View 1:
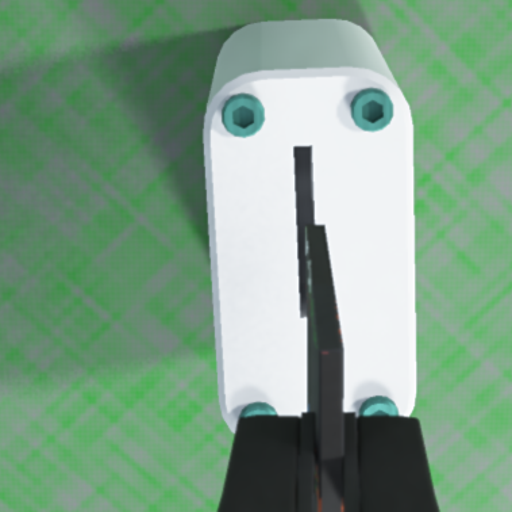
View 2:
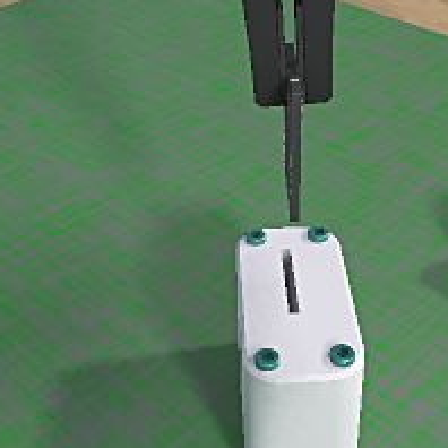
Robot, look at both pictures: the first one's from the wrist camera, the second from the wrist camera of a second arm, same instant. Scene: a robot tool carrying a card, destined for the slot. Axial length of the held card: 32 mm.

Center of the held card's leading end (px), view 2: [291, 191]
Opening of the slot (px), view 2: [289, 279]
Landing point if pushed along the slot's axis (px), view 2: [290, 282]
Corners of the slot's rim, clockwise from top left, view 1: [293, 146], [312, 145], [318, 317], [299, 318]
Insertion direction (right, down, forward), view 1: [-0.05, -0.24, 0.97]
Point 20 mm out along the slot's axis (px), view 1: [311, 289]
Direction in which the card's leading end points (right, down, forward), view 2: [0.02, 0.84, 0.54]
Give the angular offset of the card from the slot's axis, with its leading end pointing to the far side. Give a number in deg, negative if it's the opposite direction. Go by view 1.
0
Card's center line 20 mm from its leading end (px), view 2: [292, 116]
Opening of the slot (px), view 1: [306, 233]
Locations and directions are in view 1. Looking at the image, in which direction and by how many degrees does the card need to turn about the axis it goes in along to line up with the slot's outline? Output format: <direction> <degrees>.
counterclockwise 2
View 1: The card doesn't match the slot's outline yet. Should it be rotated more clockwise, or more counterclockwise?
It should be rotated more counterclockwise.
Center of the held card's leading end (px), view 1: [315, 325]
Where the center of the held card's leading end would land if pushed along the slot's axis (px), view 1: [307, 241]
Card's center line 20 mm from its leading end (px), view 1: [324, 412]
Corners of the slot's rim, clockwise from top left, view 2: [280, 249], [290, 248], [299, 312], [289, 313]
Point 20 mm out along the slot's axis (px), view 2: [290, 215]
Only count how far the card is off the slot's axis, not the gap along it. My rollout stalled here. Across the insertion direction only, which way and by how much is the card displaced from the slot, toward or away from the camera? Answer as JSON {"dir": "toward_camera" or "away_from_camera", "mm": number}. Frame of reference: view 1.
{"dir": "away_from_camera", "mm": 1}
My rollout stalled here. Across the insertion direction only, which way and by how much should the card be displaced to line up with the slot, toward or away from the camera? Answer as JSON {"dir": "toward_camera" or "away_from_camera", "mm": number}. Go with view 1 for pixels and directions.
{"dir": "toward_camera", "mm": 1}
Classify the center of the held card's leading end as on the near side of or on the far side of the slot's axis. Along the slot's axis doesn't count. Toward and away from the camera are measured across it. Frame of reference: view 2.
Near side
